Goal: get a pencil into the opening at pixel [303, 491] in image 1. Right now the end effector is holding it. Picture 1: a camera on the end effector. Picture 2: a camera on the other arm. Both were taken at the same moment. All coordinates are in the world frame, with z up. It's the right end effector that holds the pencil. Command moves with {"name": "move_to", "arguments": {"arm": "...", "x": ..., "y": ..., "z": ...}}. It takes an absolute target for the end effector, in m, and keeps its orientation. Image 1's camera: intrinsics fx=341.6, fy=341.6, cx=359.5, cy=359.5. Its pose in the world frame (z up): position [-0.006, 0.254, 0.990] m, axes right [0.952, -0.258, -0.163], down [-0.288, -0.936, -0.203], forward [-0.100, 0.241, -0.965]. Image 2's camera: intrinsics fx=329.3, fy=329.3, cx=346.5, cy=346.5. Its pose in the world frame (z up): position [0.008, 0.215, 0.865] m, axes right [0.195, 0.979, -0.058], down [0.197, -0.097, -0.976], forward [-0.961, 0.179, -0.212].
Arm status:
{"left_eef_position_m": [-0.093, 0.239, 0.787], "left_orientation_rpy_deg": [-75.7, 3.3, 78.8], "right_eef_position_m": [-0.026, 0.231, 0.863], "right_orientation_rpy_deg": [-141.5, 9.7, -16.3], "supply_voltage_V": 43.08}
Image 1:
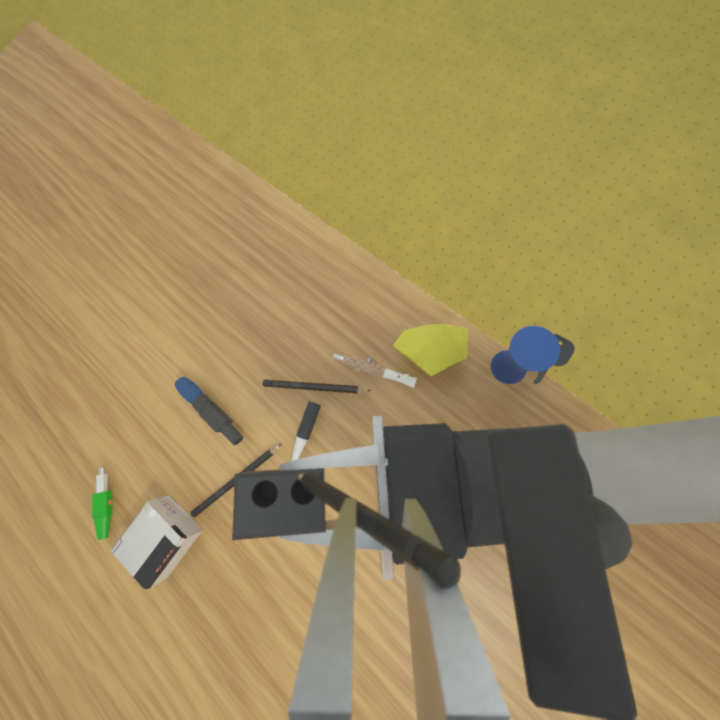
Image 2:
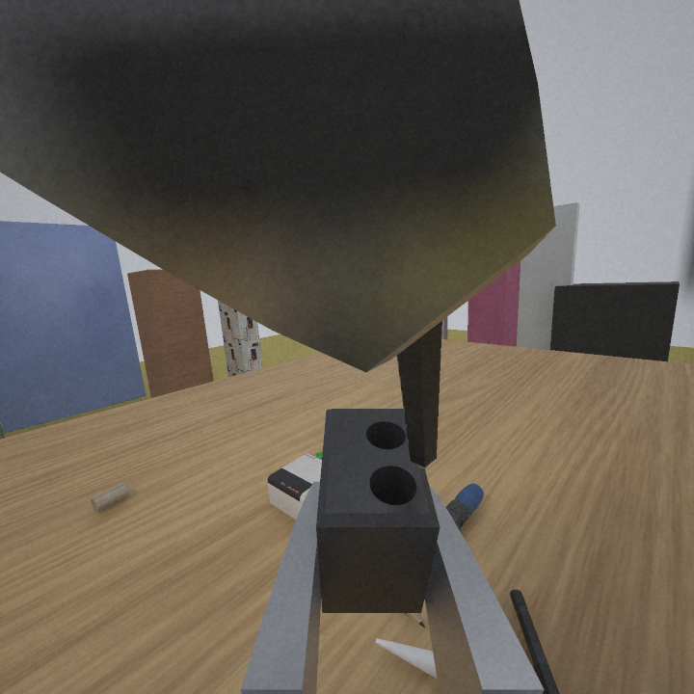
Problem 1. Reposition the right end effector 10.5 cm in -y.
{"name": "move_to", "arguments": {"arm": "right", "x": -0.026, "y": 0.126, "z": 0.863}}
